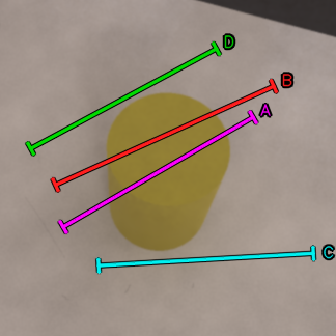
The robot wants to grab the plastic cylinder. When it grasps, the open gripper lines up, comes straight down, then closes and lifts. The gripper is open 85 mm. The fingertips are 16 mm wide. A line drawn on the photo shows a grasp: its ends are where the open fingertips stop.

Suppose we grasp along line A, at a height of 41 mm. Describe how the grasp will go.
It's held firmly, and lifts cleanly.
